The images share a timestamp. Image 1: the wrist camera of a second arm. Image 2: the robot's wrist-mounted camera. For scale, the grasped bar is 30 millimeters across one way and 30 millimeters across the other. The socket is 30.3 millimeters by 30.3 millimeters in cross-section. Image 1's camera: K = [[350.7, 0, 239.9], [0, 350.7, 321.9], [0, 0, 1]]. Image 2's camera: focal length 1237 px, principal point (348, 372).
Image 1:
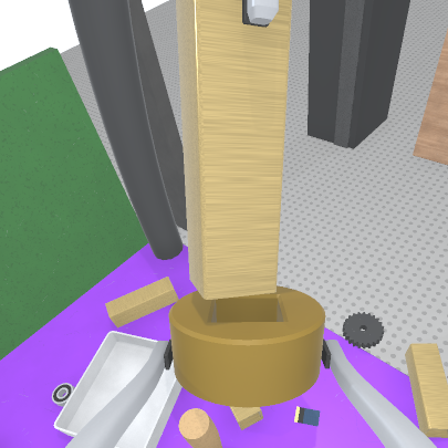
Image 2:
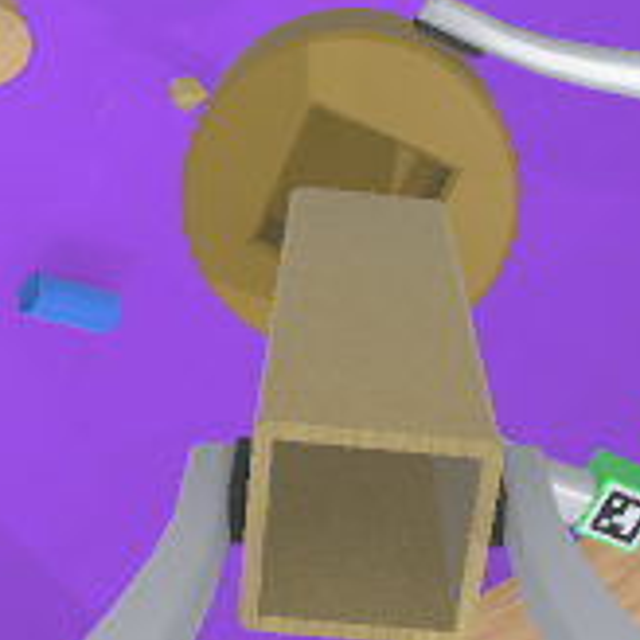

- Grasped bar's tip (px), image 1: (230, 284)
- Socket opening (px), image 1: (247, 306)
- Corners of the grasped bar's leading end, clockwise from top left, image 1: (188, 277), (251, 272), (278, 292), (204, 300)
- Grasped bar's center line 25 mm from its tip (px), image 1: (230, 224)
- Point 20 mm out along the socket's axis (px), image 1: (247, 263)
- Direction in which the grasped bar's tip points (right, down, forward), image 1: [-0.01, 0.91, 0.41]
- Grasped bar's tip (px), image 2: (361, 266)
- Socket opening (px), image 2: (353, 207)
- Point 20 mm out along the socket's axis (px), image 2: (353, 239)
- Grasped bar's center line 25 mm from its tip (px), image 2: (362, 312)
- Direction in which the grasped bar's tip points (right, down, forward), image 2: [0.00, -0.41, 0.91]
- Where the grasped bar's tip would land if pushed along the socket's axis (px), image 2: (360, 246)
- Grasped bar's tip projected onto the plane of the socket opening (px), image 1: (231, 311)
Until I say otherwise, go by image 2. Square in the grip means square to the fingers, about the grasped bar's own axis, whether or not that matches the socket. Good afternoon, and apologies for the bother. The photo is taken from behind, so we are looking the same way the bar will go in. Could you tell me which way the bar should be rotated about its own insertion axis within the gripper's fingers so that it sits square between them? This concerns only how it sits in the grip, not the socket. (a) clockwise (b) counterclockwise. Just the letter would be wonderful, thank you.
b
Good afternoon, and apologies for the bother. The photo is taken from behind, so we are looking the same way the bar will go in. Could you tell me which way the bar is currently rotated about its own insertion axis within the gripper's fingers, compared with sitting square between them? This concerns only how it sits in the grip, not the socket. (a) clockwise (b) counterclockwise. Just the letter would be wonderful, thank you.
a
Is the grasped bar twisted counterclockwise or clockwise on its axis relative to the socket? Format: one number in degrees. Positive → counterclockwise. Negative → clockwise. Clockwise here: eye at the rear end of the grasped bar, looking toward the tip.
19
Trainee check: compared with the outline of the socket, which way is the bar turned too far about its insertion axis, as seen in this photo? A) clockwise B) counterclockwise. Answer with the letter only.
B
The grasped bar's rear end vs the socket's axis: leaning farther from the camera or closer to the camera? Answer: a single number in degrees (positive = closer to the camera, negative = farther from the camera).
1
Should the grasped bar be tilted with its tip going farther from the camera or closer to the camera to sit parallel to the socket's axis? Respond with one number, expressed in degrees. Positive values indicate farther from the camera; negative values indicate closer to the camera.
-1
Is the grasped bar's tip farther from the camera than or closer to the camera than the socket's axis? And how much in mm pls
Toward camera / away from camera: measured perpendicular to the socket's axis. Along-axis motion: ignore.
8 mm farther
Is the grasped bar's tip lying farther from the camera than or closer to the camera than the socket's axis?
Farther
